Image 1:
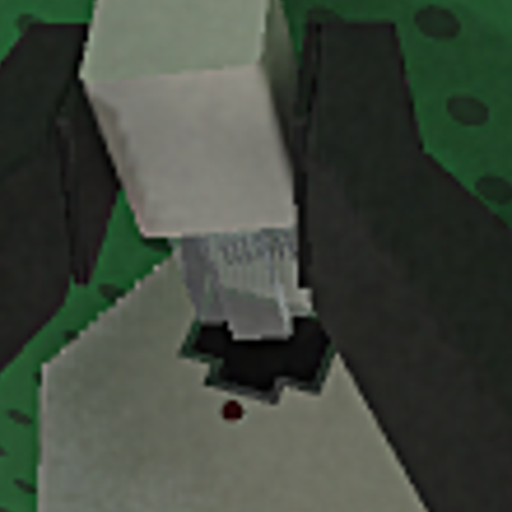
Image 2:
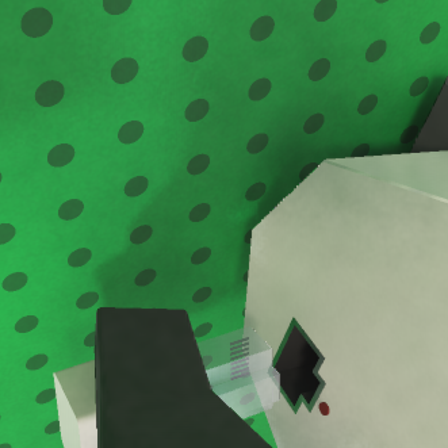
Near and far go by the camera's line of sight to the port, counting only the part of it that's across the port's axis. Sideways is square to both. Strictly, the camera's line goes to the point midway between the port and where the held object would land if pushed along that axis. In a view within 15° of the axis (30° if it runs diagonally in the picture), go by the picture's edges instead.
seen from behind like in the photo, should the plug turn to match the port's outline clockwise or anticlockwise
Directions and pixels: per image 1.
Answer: clockwise
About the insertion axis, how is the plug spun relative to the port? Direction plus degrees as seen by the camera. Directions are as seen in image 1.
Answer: CCW 16.6°
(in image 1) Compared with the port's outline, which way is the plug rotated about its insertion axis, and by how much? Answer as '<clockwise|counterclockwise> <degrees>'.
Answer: counterclockwise 16.6
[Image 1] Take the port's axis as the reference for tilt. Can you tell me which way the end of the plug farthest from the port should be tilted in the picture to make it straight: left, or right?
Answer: Right
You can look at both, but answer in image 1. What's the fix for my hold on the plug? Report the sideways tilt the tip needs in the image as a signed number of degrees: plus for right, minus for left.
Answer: -9.8°
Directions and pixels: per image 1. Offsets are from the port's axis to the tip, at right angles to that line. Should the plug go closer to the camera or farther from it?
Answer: Closer
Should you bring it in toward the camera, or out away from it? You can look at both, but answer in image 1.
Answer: In toward the camera
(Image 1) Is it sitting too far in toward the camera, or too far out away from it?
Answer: Too far out away from it
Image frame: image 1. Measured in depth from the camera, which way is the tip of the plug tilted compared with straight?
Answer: Toward the camera
